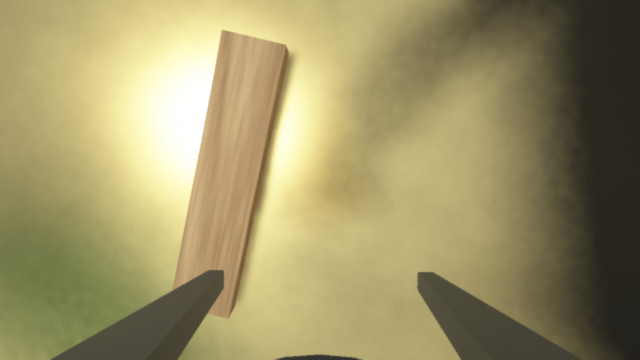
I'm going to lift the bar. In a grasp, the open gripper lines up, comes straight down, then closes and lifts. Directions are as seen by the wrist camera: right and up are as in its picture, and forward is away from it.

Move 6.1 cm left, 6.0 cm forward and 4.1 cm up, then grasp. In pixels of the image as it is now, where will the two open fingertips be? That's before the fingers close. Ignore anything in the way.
(156, 184) and (292, 186)

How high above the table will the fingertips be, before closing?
2.1 cm

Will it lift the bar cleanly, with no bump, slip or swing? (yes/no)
no
